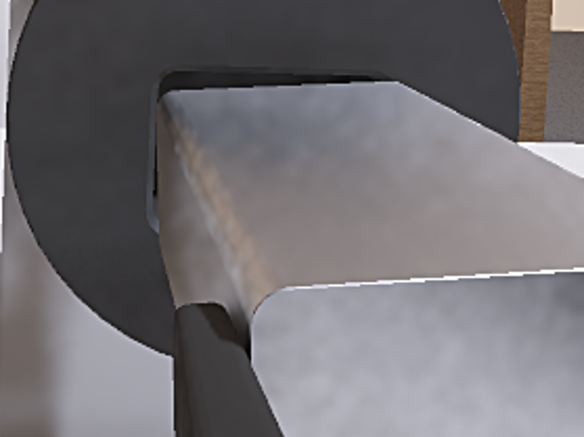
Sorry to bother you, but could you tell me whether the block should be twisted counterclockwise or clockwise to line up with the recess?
Clockwise

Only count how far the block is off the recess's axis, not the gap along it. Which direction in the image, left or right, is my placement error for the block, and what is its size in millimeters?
Left, 3 mm

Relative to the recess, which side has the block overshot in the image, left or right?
Left

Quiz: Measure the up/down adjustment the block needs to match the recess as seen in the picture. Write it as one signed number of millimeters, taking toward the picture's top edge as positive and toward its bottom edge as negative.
-4 mm

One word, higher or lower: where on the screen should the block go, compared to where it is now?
lower
